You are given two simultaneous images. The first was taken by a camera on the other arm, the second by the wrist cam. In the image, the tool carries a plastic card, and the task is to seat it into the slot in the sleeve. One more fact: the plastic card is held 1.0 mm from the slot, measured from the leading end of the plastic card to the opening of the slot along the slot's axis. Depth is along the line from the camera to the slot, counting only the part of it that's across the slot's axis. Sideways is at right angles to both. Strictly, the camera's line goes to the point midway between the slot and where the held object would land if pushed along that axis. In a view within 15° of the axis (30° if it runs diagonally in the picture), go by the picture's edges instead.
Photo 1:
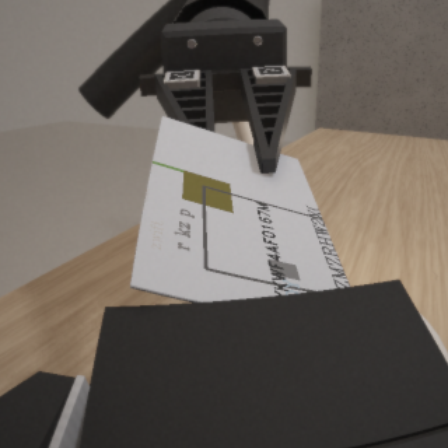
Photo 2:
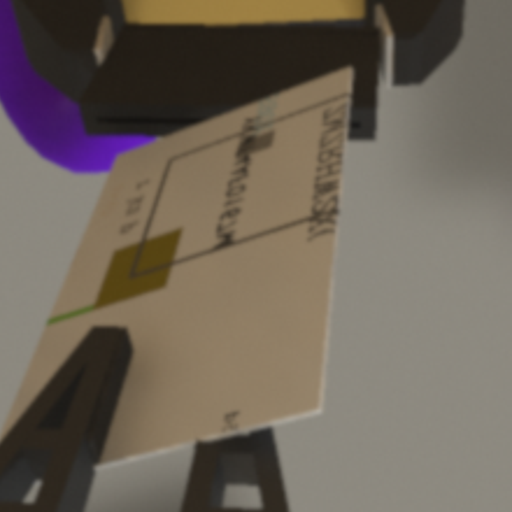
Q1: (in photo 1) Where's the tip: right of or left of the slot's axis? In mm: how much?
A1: 0.5 mm right
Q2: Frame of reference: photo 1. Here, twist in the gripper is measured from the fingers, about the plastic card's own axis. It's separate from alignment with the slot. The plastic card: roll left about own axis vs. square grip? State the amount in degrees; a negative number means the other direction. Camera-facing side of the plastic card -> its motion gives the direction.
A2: -23
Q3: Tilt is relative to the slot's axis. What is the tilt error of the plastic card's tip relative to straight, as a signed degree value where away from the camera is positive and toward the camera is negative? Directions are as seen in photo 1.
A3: +3°
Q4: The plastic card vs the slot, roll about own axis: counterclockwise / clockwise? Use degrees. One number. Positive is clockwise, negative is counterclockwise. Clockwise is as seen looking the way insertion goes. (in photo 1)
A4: -23
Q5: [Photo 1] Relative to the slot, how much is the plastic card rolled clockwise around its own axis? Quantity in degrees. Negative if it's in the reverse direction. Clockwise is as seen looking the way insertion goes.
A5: -23
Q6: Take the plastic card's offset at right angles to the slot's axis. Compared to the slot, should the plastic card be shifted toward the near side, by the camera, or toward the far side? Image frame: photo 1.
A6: Toward the near side, 2.4 mm.
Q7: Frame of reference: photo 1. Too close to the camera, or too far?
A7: Too far.
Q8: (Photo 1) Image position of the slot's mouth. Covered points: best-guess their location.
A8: (256, 310)
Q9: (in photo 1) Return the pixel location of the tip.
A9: (259, 315)
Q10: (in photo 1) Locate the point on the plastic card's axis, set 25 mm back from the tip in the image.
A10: (247, 241)
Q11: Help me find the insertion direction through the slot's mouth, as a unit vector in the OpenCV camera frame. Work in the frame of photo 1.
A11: [0.16, 0.41, -0.90]
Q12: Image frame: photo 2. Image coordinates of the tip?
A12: (229, 114)
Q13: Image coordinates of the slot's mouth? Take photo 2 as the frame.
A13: (228, 122)
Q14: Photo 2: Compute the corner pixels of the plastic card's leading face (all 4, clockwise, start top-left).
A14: (122, 152), (344, 68), (346, 72), (124, 156)
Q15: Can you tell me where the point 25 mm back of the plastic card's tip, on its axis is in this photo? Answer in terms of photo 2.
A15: (209, 187)
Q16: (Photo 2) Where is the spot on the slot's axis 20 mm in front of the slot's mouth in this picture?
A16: (212, 175)
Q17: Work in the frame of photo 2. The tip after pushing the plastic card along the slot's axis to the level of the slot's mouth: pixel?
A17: (230, 111)
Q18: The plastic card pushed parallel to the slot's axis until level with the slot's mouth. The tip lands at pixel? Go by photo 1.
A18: (260, 318)
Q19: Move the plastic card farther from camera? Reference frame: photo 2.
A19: Yes
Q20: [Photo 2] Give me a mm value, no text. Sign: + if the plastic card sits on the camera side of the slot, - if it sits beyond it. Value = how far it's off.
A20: 2.5
